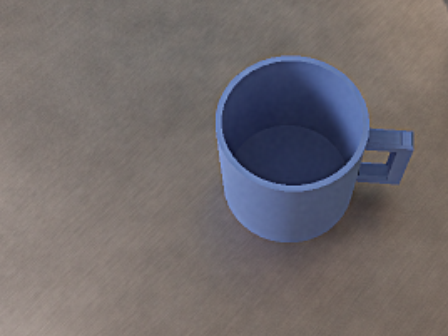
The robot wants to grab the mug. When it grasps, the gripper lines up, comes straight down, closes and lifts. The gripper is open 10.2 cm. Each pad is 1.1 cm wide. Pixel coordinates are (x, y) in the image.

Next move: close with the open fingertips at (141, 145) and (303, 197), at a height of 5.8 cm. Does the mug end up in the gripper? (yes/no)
no
